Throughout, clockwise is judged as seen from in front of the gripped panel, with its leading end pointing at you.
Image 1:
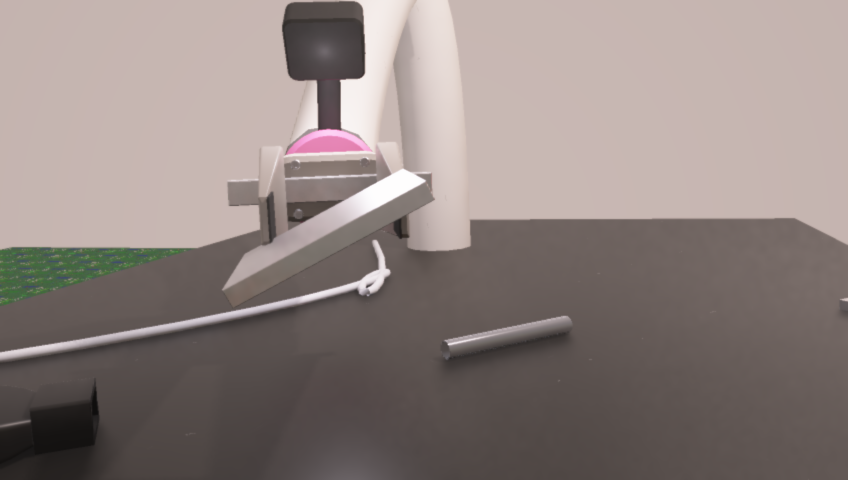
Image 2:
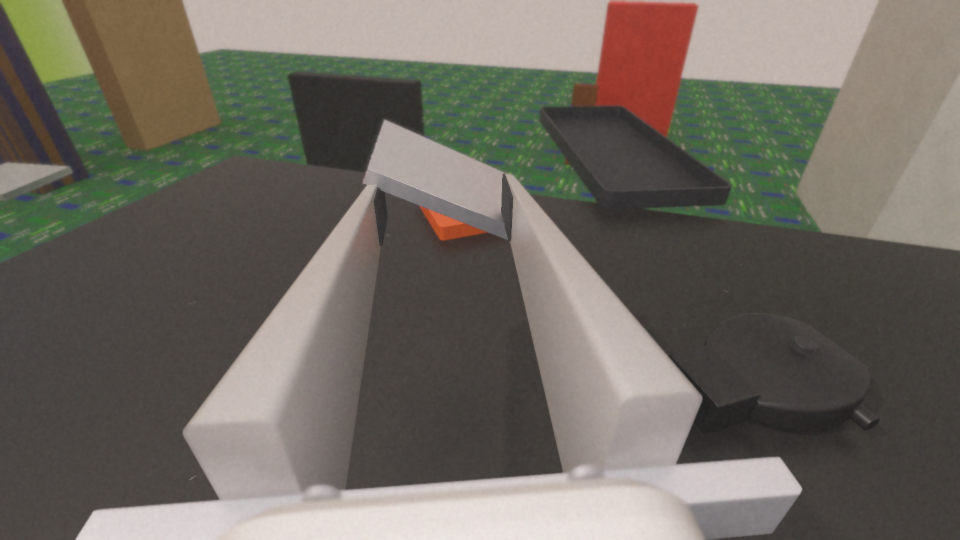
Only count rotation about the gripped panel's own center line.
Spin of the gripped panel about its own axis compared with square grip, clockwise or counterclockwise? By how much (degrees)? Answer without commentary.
counterclockwise, 26 degrees
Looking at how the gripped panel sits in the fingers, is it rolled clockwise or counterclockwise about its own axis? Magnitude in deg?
counterclockwise, 26 degrees
